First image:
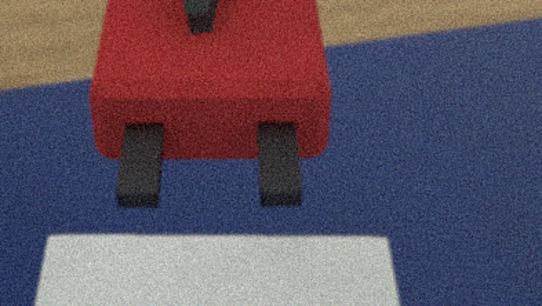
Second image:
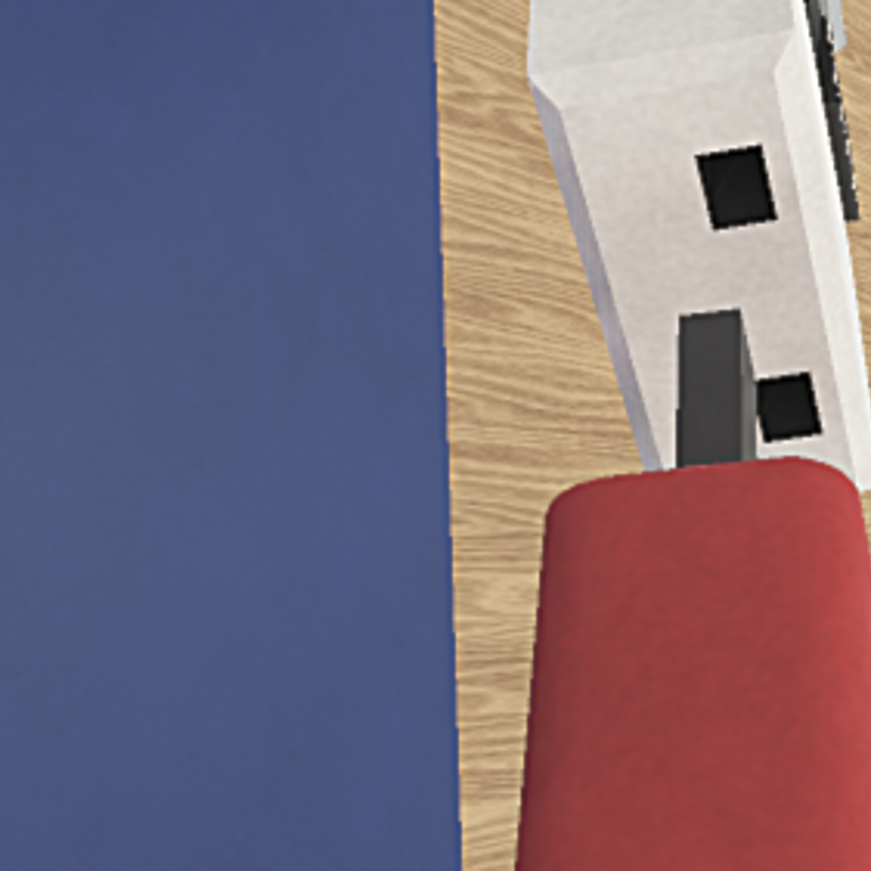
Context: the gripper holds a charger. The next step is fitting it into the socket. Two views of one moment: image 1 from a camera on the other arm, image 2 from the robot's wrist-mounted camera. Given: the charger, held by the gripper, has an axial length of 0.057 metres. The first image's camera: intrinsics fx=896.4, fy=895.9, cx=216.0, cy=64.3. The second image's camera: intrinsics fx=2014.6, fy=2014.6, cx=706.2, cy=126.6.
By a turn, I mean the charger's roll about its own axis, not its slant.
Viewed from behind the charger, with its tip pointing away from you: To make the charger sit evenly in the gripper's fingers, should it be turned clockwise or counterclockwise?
Clockwise
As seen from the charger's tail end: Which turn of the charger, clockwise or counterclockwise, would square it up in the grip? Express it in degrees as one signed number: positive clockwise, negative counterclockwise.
8
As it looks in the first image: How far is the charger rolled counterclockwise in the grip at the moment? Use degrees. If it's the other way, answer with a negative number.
-8
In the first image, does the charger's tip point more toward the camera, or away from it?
Toward
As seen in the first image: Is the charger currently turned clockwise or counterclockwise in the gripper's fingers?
Clockwise
